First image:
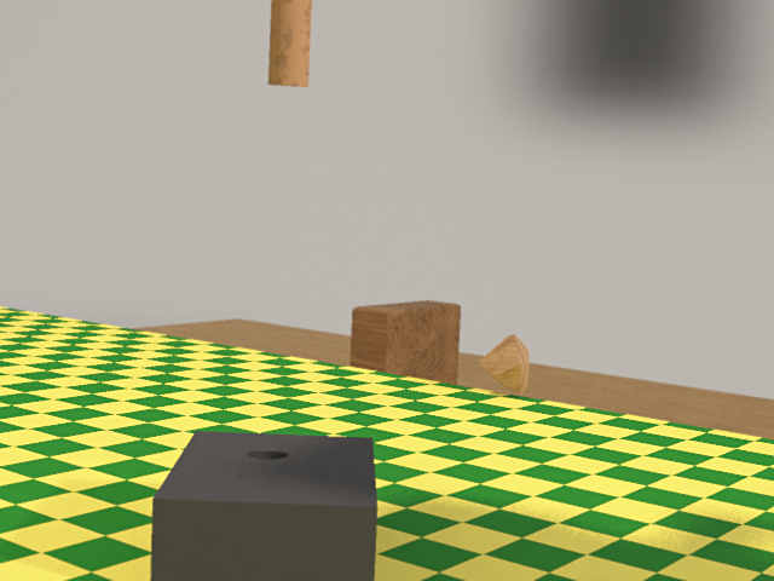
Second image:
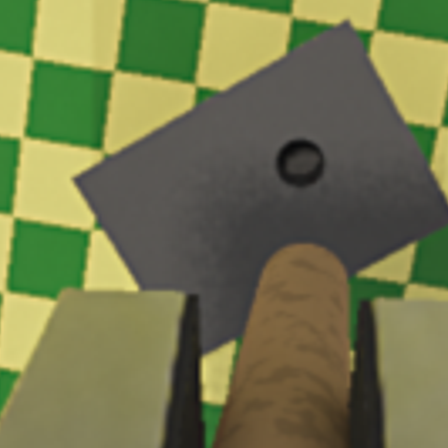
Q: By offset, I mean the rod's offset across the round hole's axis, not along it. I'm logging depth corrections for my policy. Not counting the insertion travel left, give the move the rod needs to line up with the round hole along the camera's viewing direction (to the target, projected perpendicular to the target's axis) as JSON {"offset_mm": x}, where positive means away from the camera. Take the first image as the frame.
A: {"offset_mm": 2.1}
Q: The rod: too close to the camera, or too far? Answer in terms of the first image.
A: Too close
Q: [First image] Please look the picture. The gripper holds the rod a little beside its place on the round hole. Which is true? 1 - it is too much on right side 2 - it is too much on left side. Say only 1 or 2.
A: 1
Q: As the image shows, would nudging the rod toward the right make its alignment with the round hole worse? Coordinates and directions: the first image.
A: Yes
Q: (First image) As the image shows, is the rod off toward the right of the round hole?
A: Yes
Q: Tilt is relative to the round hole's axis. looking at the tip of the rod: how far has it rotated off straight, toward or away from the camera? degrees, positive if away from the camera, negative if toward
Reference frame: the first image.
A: +4.0°
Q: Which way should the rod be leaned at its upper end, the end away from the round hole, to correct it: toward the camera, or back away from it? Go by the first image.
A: Back away from it
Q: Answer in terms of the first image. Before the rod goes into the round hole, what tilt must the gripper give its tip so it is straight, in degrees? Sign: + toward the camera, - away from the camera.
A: +4.0°
